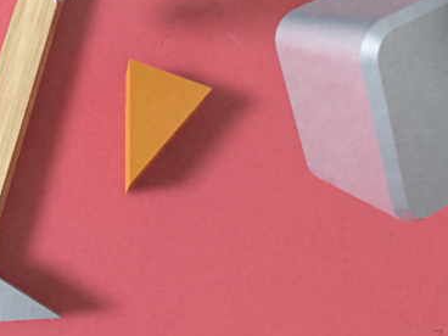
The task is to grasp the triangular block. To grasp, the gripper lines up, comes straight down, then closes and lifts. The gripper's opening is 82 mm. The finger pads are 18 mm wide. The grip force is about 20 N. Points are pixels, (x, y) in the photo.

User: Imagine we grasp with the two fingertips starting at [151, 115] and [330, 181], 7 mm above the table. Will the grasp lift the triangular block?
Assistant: No
